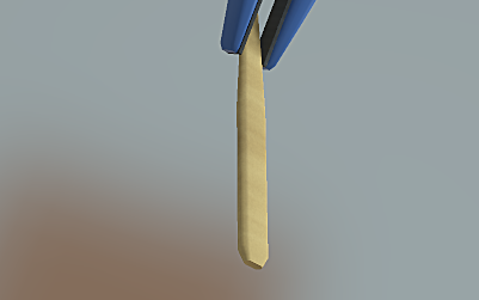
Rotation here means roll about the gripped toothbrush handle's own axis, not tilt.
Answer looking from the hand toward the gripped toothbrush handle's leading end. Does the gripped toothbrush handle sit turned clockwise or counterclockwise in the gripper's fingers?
counterclockwise
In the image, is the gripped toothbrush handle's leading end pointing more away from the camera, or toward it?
toward
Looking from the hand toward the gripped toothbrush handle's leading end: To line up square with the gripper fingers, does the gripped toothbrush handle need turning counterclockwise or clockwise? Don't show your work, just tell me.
clockwise
